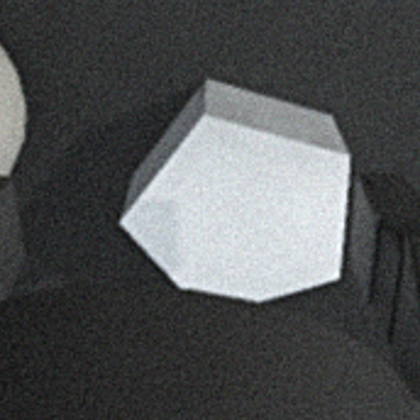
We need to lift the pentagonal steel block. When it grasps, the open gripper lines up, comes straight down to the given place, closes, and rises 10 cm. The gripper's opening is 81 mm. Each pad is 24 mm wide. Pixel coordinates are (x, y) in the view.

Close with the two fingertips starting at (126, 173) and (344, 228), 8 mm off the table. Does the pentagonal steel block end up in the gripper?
Yes
